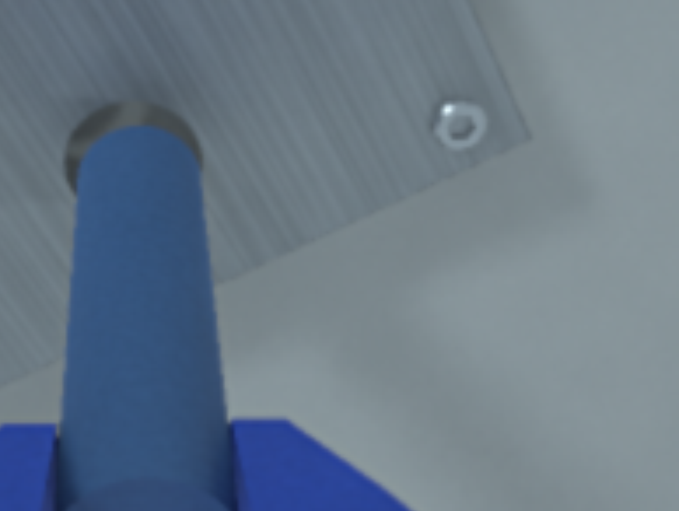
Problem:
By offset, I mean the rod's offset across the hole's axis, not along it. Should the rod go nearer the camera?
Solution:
No
